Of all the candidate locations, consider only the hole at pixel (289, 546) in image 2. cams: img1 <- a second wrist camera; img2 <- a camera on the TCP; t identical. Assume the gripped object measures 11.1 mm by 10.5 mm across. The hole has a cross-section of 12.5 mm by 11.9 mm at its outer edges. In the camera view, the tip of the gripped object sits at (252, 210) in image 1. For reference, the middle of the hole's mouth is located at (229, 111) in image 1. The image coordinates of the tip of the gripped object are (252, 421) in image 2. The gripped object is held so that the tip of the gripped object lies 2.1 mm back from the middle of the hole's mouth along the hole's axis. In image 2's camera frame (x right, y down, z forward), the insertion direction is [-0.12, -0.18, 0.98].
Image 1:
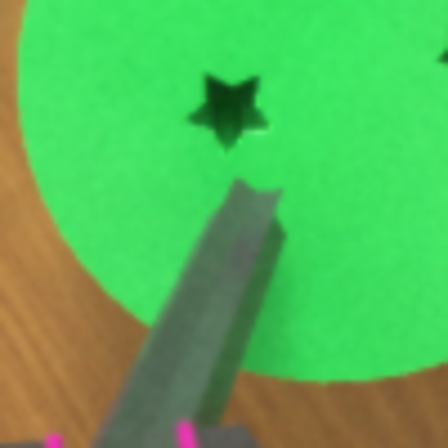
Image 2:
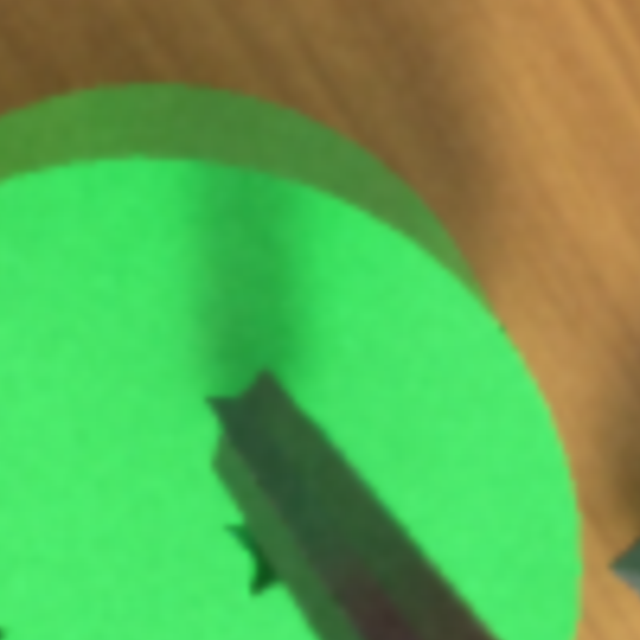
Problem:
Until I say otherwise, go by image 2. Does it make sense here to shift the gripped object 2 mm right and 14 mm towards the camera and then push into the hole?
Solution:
Not yet. That move goes the wrong way. Swing the gripped object's back end 9.0° left, pivoting on its tip. Turn it 10.7° counterclockwise, as seen from its back end. Move the gripped object 2 mm right and 14 mm away from the camera. Then push it straight in.
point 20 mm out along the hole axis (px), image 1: (230, 147)
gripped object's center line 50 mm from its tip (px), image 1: (189, 353)
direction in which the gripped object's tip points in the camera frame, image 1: [0.24, -0.24, 0.94]
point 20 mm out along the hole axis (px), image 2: (298, 621)
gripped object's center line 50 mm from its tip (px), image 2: (372, 587)
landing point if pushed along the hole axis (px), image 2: (252, 415)
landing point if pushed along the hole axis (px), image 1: (252, 206)
